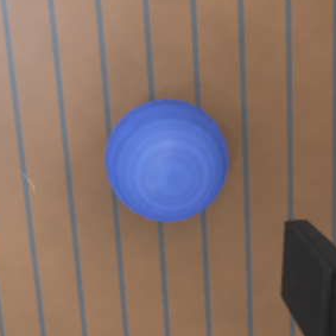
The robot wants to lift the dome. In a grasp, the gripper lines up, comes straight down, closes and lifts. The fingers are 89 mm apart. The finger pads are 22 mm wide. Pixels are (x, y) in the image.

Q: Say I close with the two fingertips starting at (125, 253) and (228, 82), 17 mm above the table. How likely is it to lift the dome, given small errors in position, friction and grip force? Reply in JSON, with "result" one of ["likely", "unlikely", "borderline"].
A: {"result": "borderline"}
